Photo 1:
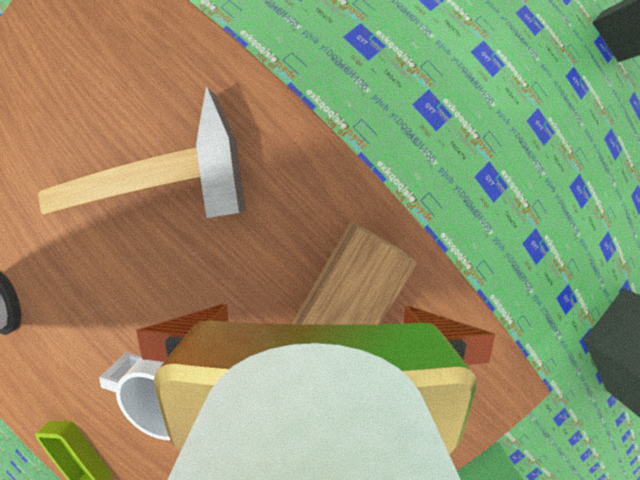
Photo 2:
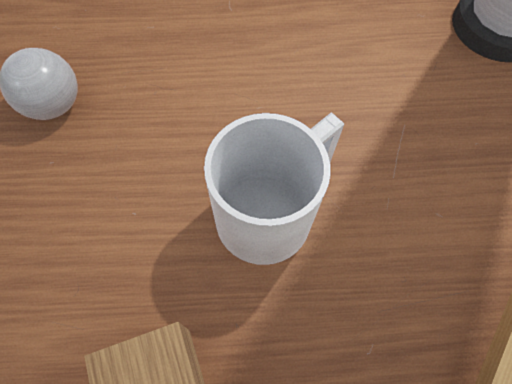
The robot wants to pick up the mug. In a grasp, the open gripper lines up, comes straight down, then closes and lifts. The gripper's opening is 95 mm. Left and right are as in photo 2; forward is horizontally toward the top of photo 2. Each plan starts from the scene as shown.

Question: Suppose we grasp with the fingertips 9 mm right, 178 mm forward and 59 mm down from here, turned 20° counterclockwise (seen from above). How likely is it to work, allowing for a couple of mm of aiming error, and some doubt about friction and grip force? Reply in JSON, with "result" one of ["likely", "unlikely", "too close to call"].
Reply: {"result": "likely"}

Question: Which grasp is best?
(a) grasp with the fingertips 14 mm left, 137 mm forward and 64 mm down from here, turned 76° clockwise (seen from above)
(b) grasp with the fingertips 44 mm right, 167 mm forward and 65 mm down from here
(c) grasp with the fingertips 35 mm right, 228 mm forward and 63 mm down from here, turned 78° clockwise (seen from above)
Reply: (c)

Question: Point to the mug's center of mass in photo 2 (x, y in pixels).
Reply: (271, 193)
